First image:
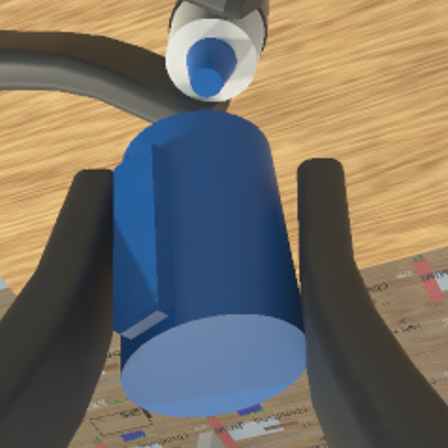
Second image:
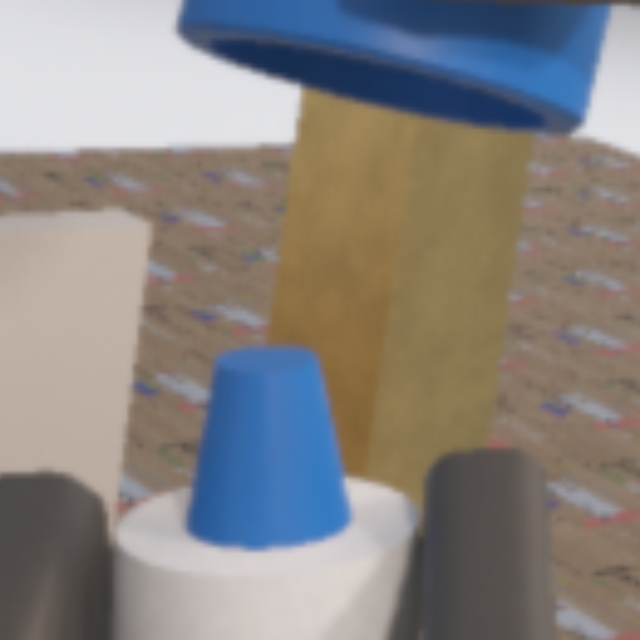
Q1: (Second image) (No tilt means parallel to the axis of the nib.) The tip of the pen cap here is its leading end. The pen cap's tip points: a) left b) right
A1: a
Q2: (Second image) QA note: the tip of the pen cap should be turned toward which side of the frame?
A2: Right
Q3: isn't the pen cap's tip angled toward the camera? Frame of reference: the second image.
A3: yes
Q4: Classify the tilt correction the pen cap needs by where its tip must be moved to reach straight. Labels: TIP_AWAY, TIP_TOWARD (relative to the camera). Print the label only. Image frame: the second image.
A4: TIP_AWAY
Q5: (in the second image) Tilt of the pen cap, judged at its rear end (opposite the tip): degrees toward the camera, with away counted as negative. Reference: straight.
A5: -13°
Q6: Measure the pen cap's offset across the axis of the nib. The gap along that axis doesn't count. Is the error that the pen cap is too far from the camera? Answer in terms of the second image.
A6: Yes
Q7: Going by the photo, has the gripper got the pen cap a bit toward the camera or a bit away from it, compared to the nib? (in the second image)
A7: A bit away from the camera, 1.1 mm.
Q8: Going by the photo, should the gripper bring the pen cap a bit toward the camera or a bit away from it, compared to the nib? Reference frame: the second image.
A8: A bit toward the camera, 1.1 mm.
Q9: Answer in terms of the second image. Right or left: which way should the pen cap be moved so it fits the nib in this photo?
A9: left
